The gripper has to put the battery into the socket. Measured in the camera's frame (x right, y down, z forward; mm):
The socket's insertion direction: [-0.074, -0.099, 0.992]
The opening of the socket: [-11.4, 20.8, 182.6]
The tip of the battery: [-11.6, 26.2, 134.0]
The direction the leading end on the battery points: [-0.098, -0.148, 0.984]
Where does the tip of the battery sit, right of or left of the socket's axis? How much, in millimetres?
3.9 mm left
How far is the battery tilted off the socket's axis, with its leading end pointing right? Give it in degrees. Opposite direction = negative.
-1.4
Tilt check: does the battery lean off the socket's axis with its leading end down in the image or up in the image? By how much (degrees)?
2.8° up
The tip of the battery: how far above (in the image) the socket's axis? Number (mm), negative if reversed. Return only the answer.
-0.5
